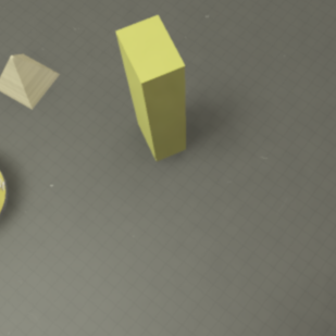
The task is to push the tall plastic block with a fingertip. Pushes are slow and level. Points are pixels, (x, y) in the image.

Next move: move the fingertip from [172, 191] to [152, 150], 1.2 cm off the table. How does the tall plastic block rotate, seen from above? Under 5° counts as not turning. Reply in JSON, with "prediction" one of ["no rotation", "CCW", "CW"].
{"prediction": "CW"}
